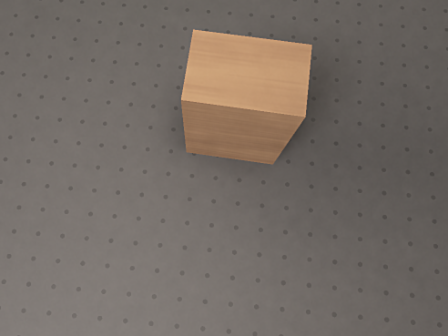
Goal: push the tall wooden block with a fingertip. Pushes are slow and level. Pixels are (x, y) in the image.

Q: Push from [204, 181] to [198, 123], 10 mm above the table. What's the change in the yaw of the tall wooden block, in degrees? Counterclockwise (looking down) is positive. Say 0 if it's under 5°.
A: -31

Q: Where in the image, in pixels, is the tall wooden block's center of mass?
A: [239, 107]
